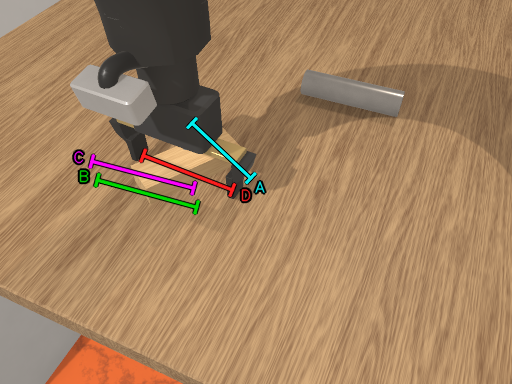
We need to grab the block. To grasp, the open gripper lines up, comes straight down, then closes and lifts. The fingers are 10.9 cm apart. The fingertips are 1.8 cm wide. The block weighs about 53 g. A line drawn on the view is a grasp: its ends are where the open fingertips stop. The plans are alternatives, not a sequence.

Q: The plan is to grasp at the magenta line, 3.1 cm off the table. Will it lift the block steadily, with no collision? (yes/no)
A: no

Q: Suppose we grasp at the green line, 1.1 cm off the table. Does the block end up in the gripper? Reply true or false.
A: false

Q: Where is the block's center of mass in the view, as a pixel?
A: [188, 163]
